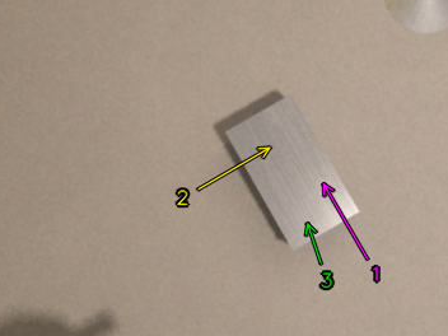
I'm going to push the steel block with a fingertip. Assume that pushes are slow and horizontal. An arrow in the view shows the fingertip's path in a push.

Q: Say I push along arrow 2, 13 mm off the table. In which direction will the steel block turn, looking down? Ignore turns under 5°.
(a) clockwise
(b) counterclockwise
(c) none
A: a

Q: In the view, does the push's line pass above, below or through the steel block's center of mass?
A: Above it

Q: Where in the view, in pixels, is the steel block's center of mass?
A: (292, 172)

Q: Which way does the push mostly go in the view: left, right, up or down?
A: right

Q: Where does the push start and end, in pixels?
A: From (198, 189) to (269, 147)
